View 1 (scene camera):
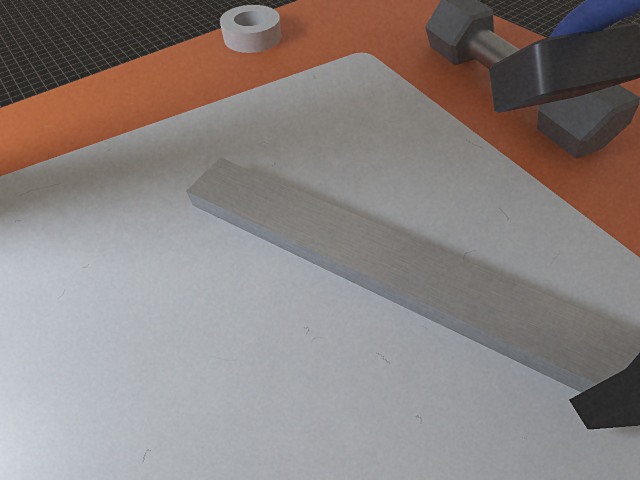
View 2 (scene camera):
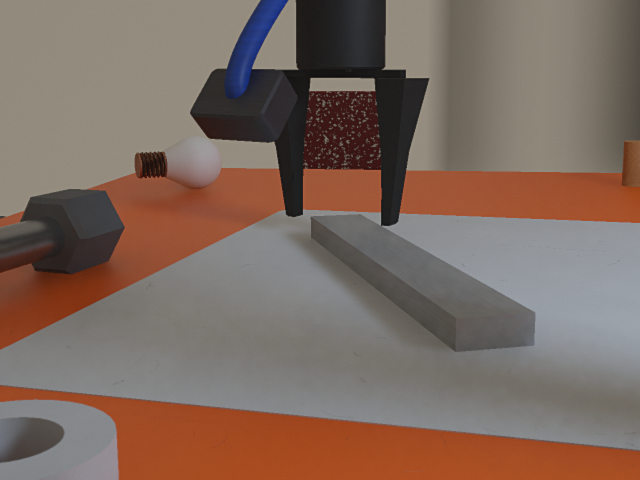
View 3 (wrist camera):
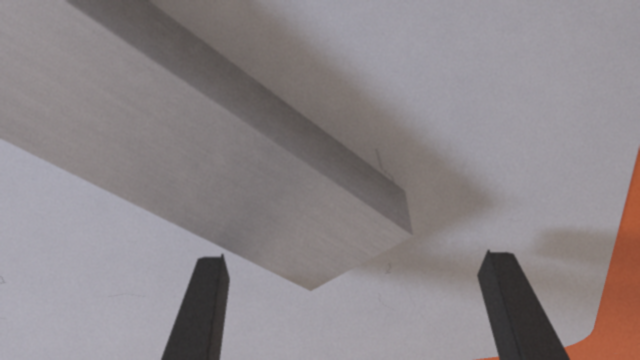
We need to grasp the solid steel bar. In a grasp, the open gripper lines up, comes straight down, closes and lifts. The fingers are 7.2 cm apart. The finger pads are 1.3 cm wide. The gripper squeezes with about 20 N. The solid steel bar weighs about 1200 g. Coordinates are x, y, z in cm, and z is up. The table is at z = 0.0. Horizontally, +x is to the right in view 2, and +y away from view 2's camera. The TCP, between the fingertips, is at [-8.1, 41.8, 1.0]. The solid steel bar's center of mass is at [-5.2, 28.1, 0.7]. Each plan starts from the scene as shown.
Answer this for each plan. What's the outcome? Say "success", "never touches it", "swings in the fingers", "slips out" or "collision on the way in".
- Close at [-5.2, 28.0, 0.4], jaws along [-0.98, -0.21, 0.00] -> success
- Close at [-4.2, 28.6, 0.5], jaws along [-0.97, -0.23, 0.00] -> success
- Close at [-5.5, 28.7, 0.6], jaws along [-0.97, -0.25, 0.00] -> success
